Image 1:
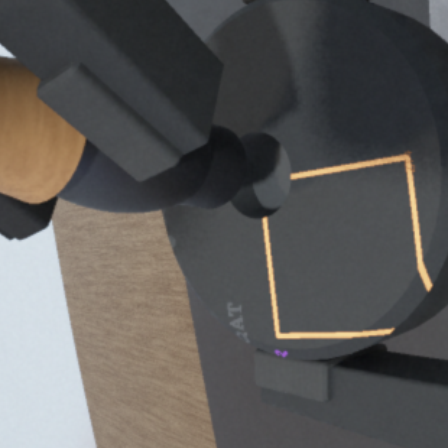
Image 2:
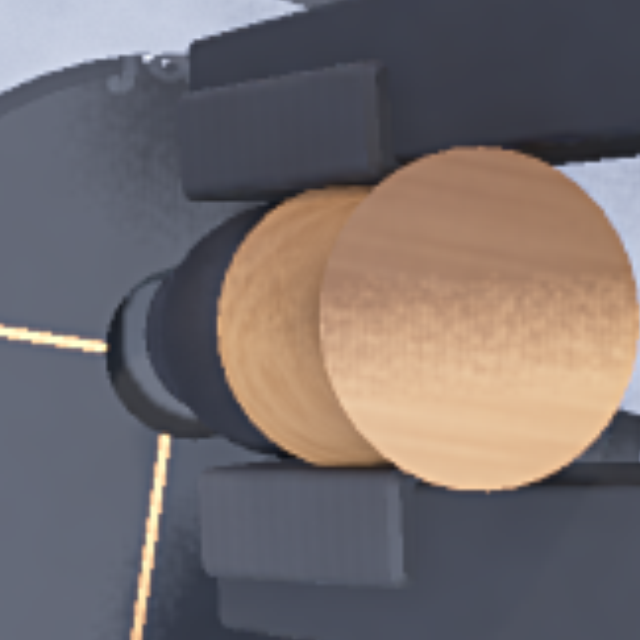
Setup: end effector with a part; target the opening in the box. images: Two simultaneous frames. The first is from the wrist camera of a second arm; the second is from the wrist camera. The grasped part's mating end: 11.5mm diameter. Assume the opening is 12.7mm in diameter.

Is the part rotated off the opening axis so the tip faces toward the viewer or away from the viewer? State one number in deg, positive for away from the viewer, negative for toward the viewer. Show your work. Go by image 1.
If it were straight, the part would be seen about 42° from end-on
It's seen about 39° from end-on
Its tail end leans 42 - 39 = 3° toward the viewer, so its tip points away from the viewer
Answer: 3
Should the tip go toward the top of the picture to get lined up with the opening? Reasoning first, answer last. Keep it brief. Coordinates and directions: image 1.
Tip at (214, 167), opening at (256, 175)
Gap along the axis ≈ 7.9 mm
Pushed straight in, it lands at (251, 167)
Its miss has a component of 7.7 px toward the top of the picture
Scale that way ≈ 6.88 px/mm
Offset = 7.7 / 6.88 = 1.1 mm
Answer: No
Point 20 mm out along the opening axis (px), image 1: (155, 176)
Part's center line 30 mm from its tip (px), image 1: (43, 131)
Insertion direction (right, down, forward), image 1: [0.62, -0.01, 0.79]
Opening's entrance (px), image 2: (192, 352)
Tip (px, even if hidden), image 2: (225, 333)
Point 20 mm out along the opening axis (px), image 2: (229, 320)
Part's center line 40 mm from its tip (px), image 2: (414, 322)
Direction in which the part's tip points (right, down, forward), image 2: [-0.27, 0.02, 0.96]
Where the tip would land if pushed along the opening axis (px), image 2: (210, 345)
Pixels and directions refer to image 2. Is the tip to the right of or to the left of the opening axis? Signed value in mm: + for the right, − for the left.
1.3
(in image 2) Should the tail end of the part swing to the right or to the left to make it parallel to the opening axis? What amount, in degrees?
Left, 6 deg
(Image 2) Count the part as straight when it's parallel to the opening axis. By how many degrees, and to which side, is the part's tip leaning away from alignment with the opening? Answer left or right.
6 degrees, left
